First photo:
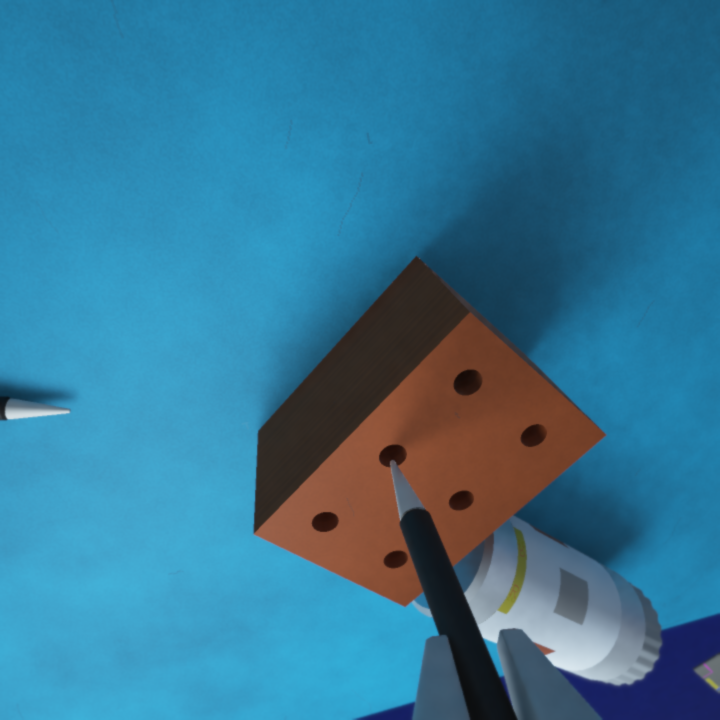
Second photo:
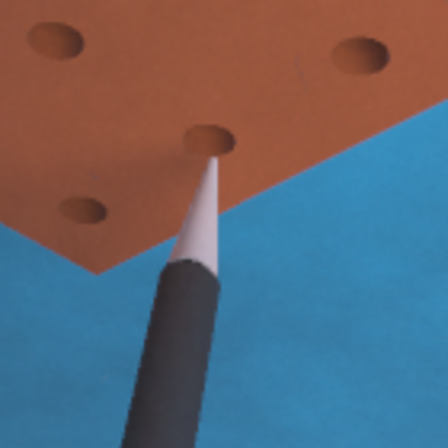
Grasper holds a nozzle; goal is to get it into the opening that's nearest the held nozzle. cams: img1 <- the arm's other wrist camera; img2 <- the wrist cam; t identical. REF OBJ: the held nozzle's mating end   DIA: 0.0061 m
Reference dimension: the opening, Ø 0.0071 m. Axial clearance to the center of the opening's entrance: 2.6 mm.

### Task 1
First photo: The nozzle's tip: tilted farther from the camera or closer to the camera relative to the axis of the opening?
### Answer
Closer

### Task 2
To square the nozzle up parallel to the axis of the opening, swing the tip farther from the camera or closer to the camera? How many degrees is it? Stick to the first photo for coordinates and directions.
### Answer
10° farther

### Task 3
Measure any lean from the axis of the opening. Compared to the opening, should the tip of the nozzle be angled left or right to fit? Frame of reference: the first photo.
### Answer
Right.

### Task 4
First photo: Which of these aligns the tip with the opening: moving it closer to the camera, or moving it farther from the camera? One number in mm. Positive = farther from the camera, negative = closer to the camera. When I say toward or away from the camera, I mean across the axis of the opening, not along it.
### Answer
0.5
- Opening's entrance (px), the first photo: [392, 456]
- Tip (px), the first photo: [392, 461]
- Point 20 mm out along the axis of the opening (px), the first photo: [413, 514]
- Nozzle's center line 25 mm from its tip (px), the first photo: [427, 552]
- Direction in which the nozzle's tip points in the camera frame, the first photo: [-0.24, -0.57, 0.78]
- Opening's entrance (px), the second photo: [209, 140]
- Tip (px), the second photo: [213, 160]
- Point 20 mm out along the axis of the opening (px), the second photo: [194, 299]
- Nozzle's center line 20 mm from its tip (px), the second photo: [184, 308]
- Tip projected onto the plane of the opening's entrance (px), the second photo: [214, 142]
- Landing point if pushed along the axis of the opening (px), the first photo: [390, 455]
